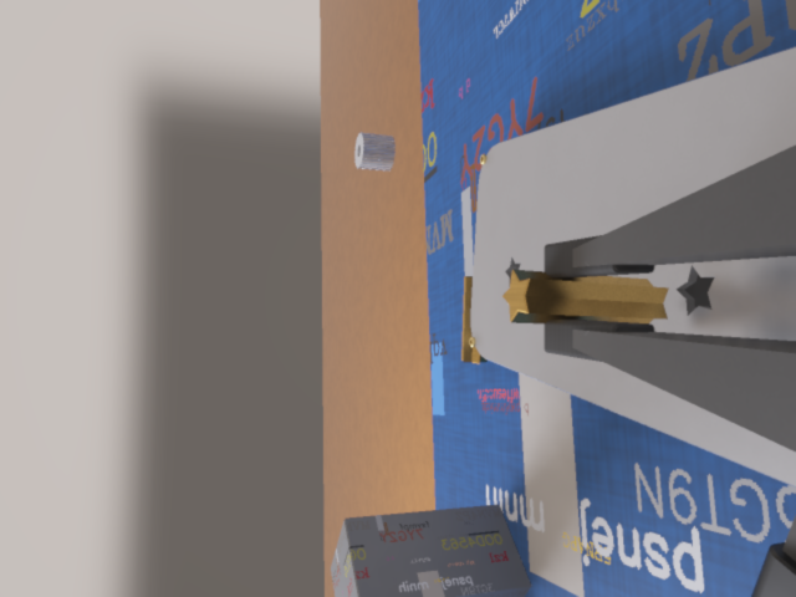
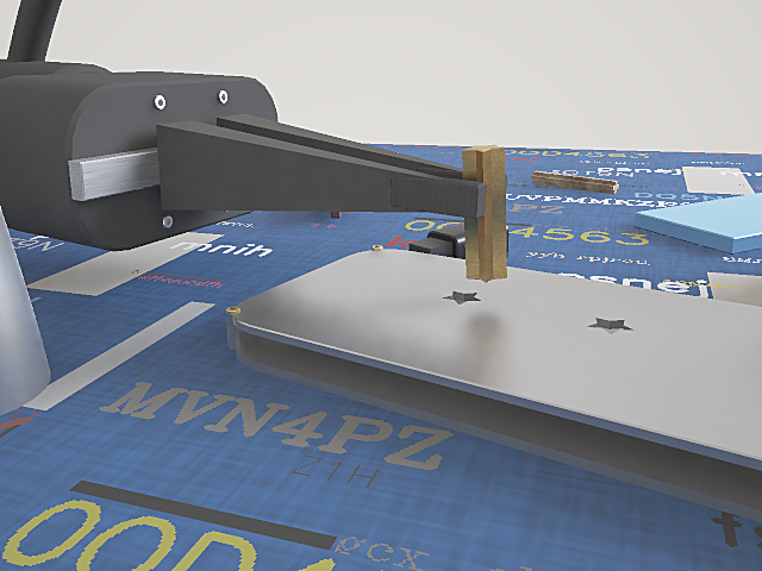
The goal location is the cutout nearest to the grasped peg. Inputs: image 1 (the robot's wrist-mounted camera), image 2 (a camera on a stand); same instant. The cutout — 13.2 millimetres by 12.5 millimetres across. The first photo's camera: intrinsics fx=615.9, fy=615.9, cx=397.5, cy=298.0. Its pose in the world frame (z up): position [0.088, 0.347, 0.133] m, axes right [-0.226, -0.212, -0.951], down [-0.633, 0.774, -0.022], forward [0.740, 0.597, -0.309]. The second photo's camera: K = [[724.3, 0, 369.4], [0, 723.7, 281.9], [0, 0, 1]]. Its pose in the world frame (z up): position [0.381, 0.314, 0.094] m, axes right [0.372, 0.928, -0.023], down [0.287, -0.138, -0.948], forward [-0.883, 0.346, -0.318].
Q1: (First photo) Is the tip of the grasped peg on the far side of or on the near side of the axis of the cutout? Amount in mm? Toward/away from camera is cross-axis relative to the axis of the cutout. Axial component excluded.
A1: far side, 6.8 mm
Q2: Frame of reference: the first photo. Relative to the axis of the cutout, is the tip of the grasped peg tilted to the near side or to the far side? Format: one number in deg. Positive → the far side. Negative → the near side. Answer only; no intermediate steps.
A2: 3
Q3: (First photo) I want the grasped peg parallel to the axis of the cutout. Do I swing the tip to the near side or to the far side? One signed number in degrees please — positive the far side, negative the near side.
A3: -3
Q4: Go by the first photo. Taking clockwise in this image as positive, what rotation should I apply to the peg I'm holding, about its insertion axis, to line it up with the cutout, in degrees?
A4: +5°
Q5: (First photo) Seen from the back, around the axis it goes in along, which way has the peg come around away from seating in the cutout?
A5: Counterclockwise
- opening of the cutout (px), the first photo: [695, 291]
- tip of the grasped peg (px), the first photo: [653, 303]
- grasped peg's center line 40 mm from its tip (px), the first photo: [519, 296]
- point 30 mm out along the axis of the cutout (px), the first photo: [594, 288]
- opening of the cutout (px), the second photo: [462, 297]
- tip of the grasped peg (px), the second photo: [486, 276]
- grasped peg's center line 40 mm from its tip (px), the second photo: [483, 151]
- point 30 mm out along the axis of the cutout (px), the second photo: [464, 206]
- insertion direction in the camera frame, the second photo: [0.02, 0.95, 0.32]
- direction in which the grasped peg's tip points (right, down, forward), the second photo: [0.07, 0.95, 0.32]
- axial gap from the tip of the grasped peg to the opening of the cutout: 7.0 mm
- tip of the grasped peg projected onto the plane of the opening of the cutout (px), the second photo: [486, 297]
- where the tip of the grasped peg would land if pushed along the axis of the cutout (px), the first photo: [675, 303]
